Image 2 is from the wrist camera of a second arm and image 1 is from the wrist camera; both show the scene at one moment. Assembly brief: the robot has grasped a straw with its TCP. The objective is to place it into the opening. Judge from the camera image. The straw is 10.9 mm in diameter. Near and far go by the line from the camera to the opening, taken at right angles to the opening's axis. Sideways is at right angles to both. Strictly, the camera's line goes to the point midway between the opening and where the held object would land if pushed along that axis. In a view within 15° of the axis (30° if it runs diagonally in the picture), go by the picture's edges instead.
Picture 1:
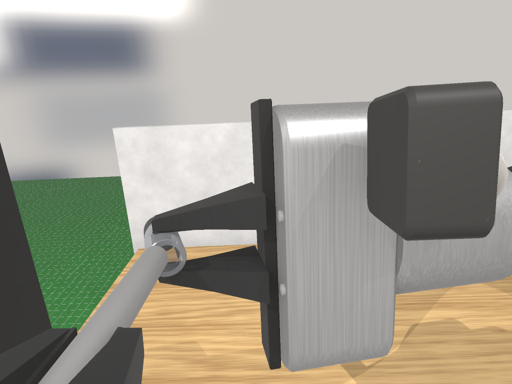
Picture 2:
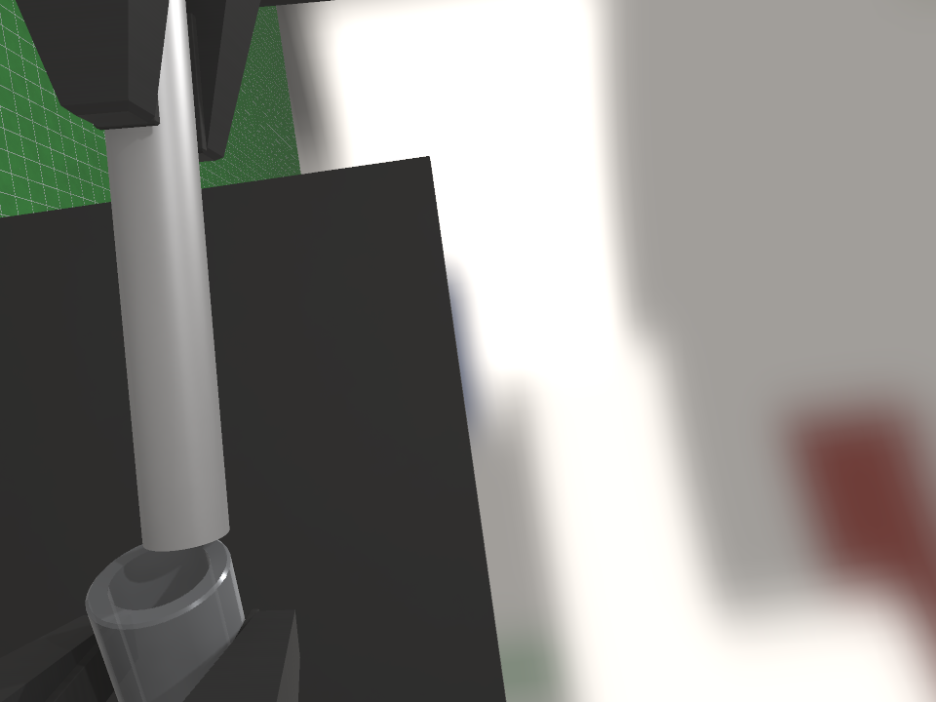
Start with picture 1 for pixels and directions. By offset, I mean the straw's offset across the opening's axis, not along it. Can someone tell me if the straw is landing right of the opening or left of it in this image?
It's landing left of it.
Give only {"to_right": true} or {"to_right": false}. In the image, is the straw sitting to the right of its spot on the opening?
{"to_right": false}
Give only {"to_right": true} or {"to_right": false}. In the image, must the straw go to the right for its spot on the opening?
{"to_right": true}
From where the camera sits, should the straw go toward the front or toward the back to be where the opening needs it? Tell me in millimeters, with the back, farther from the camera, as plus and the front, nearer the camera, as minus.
+2.5 mm
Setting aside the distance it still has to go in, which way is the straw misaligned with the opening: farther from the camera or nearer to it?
Nearer
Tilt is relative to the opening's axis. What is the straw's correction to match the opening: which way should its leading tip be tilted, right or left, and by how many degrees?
Left, 19 degrees
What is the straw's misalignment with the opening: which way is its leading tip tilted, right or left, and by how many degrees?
Right, 19 degrees
